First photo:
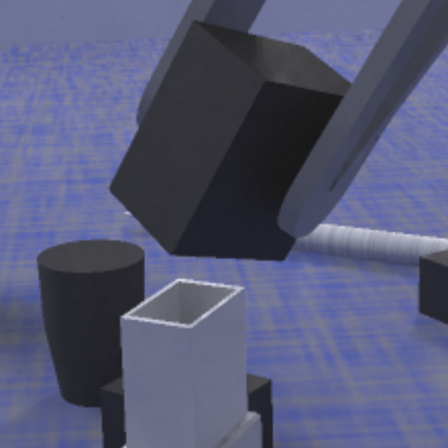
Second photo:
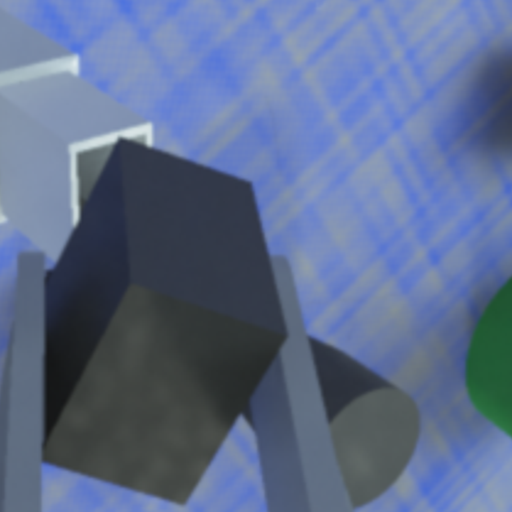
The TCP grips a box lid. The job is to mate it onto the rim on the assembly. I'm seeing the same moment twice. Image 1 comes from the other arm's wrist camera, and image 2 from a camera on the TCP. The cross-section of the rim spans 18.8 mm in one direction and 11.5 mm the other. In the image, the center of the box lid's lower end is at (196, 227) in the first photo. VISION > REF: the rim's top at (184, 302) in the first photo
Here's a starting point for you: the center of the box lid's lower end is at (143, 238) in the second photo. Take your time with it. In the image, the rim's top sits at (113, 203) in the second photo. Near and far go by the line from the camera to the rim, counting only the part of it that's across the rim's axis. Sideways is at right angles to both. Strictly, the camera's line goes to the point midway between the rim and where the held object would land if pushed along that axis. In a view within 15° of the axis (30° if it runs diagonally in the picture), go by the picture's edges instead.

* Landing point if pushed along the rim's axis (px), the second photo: (89, 196)
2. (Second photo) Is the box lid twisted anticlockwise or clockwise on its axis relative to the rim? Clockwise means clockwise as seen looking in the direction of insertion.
Clockwise
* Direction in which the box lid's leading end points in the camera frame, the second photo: [0.01, -0.48, 0.88]
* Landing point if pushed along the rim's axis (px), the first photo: (199, 308)
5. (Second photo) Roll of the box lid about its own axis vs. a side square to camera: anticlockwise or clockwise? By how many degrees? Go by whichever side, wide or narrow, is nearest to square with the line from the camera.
28° clockwise
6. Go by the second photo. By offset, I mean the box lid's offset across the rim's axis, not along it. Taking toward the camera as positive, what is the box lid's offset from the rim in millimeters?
3.7 mm
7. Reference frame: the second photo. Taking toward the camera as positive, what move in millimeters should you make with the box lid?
-3.7 mm
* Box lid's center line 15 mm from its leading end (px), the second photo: (151, 319)
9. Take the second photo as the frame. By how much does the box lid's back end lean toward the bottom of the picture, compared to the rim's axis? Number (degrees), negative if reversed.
24
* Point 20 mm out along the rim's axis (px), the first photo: (179, 172)
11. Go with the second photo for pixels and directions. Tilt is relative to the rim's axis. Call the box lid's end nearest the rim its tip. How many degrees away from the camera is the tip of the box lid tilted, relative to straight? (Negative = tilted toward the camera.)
16°
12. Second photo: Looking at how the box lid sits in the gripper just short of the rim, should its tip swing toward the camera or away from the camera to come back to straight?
Its tip should swing 16° toward the camera.
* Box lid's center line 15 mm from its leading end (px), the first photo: (244, 139)
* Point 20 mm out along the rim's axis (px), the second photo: (204, 272)
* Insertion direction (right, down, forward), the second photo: [-0.46, -0.33, 0.83]
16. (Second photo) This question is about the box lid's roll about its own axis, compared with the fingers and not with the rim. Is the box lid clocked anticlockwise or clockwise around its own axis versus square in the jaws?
Clockwise
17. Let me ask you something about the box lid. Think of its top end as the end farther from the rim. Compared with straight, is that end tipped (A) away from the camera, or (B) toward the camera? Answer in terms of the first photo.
B
